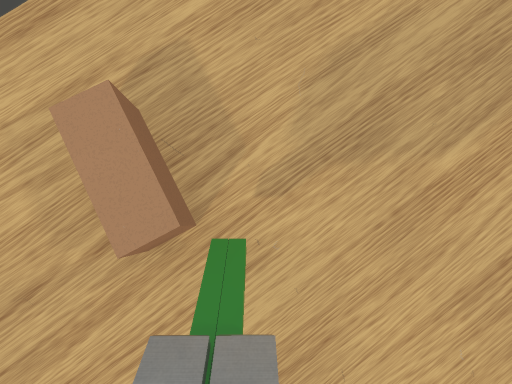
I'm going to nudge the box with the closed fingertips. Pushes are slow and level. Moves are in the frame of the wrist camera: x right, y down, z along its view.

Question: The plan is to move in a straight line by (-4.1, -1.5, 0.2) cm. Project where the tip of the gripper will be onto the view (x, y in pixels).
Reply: (153, 214)

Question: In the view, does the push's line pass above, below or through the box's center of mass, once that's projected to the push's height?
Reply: Below it

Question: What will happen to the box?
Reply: It slides, and turns clockwise by about 10° (seen from above).

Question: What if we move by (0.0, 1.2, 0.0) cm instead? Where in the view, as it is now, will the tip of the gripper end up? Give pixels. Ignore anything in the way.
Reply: (229, 265)

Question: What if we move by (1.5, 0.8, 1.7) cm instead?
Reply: (258, 251)
